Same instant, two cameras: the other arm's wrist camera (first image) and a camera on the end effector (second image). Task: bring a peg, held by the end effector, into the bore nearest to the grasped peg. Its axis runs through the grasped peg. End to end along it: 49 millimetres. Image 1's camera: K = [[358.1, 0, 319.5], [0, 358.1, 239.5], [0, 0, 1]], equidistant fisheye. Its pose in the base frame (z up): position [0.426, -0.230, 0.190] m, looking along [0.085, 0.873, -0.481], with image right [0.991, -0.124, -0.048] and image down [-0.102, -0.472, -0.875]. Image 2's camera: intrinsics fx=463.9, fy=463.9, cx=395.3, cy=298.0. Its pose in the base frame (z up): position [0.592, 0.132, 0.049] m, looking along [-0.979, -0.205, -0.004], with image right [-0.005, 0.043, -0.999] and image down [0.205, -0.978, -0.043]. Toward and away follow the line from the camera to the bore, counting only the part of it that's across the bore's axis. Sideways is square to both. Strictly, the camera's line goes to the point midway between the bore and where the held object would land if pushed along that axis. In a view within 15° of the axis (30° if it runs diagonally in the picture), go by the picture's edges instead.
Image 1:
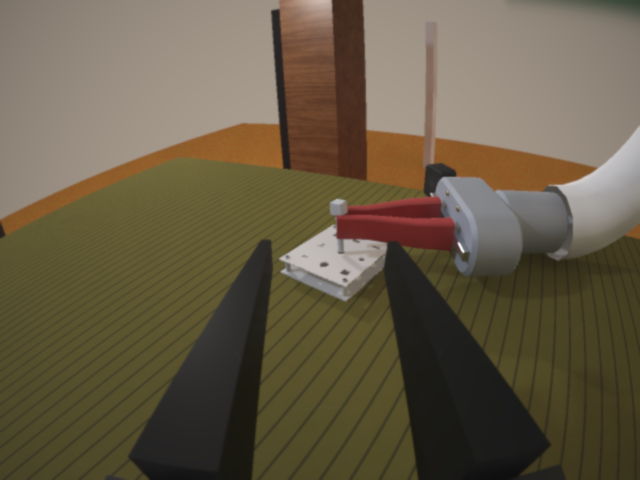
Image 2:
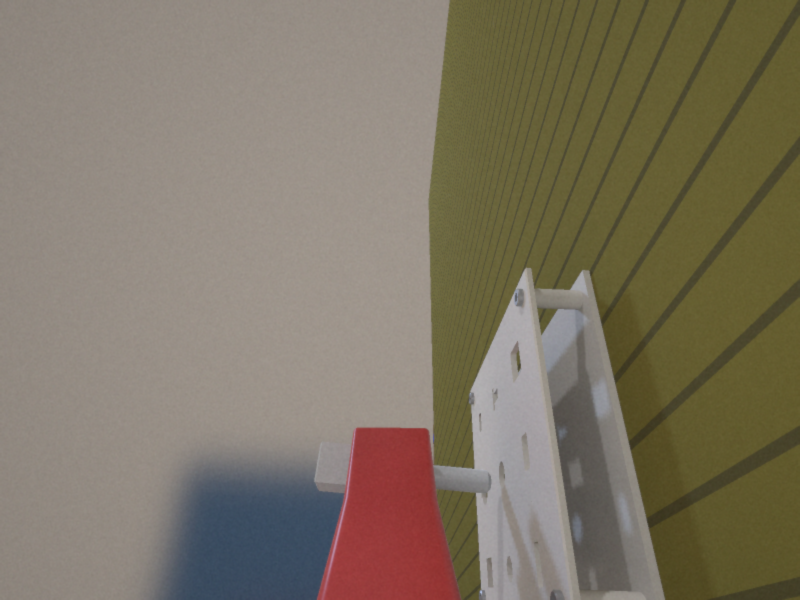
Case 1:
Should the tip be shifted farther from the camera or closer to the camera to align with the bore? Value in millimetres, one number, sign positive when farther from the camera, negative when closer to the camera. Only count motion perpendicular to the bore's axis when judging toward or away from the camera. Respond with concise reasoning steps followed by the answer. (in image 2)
Image 2: tip at (489, 482), bore at (501, 474)
Image 1: tip at (340, 250), bore at (341, 252)
Let g be the gap along the axis, d the offset away from image 2's camera, and s the offset downward in image 2
s ≈ 2.0 mm
In image 2 it looks 3.5 mm out along the axis: 0.97 g + 0.23 d = 3.5
In image 1 it looks -0.4 mm across the axis (right is positive): -0.74 d + 0.67 s = -0.4
Solving: g = 3.1 mm, d = 2.4 mm
Answer: -2.4
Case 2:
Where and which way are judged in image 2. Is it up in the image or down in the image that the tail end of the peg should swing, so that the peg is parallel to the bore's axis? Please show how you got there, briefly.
Tip at (489, 482)
30 mm back along its center line: (385, 472)
If it were straight, that would be at (385, 477)
The difference has a component of 5.3 px up in the image
At about 3.74 px/mm, that's 5.3 / 3.74 = 1.4 mm
Its tail end leans asin(1.4 / 30) = 3° that way, so its tip points down in the image
Answer: down
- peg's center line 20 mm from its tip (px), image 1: (339, 231)
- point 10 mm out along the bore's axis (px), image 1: (341, 242)
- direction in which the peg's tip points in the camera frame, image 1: [0.07, 0.90, 0.44]
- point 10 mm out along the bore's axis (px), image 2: (466, 473)
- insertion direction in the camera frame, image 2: [1.00, 0.04, 0.00]
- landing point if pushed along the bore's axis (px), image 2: (500, 482)
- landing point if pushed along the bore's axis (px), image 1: (340, 253)
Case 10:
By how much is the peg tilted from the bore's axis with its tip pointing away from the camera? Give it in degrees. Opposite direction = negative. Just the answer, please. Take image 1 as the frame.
-3
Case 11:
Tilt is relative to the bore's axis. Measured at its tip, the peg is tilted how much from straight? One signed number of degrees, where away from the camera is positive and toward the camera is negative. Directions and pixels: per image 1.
-3°
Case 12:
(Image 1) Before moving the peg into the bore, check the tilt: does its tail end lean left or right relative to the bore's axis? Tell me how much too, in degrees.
1° left
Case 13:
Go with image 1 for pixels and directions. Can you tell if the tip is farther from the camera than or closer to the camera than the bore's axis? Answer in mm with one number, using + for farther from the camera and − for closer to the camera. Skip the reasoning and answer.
-3.1
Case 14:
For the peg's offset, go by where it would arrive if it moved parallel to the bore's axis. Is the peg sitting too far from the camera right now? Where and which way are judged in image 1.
No
